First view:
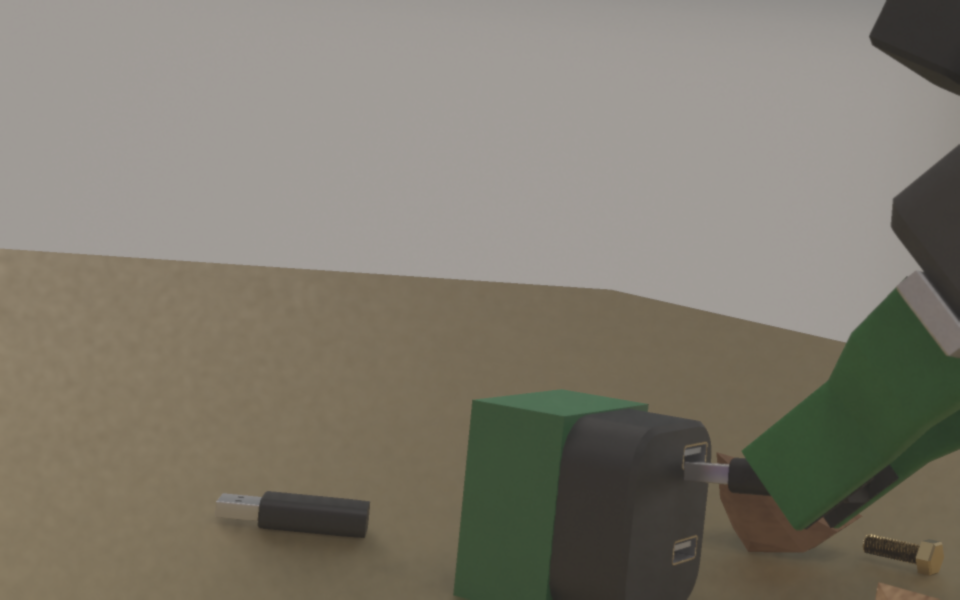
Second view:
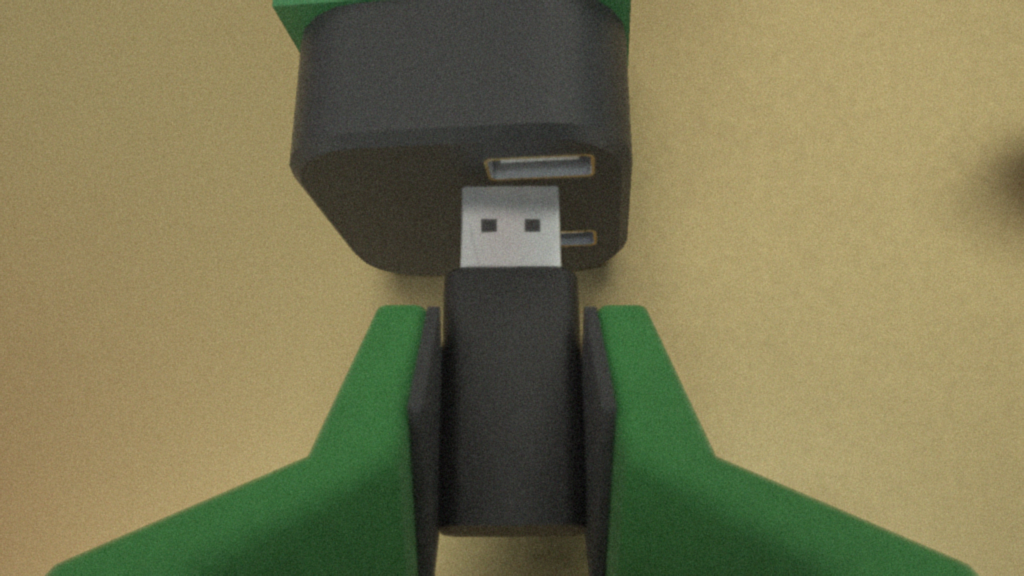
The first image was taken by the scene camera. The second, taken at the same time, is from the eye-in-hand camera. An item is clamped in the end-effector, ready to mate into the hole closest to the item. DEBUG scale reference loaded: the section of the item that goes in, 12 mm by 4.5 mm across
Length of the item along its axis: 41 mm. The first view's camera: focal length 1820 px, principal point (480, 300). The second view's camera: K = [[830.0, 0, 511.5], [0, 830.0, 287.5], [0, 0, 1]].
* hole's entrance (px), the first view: (694, 455)
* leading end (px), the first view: (693, 471)
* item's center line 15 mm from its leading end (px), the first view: (751, 476)
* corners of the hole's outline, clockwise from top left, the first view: (685, 447), (706, 443), (704, 463), (682, 468)
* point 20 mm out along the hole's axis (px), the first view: (771, 469)
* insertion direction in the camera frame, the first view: [-0.85, -0.12, 0.52]
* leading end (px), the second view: (510, 194)
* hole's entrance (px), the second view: (540, 167)
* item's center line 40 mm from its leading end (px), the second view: (512, 518)
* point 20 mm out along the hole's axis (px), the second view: (541, 323)
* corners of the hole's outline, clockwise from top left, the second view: (486, 160), (590, 155), (591, 174), (492, 179)
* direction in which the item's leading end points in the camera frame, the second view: [-0.01, -0.91, 0.42]
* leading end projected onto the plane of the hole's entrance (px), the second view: (510, 180)
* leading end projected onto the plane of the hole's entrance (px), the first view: (686, 470)
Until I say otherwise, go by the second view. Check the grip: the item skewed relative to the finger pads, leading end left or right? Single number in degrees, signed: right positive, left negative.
0
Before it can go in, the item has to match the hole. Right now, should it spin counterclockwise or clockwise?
counterclockwise
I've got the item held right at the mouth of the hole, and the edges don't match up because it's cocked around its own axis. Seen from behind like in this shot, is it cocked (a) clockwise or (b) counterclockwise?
a
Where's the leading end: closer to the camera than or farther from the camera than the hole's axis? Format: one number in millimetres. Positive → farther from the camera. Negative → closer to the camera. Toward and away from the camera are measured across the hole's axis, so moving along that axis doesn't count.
+3.6
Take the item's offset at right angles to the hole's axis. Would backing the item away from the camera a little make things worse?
Yes
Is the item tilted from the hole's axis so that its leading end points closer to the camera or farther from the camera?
farther
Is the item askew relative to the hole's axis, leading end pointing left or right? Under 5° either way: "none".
none
